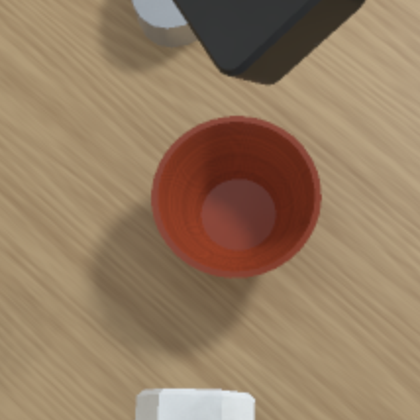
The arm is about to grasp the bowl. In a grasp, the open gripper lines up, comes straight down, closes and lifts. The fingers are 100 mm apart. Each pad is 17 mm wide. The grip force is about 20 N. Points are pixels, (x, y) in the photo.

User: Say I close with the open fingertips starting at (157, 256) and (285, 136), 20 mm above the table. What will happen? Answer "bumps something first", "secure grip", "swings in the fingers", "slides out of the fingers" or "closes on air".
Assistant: secure grip
